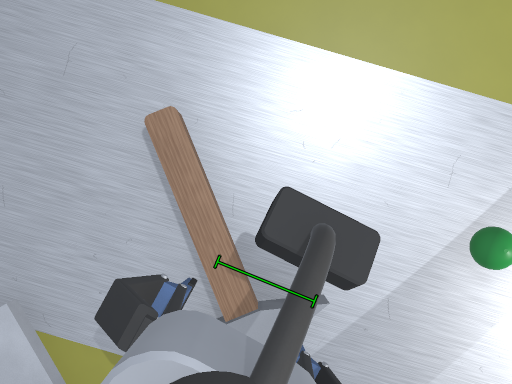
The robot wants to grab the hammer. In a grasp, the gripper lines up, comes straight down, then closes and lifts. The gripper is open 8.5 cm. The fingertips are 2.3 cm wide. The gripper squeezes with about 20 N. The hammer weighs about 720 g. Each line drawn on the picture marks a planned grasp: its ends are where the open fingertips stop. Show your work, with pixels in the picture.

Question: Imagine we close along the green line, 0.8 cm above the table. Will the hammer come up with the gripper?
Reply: Open fingertips: (217, 261) and (314, 301)
Way in: a finger hits the hammer at (325, 307).
Answer: No
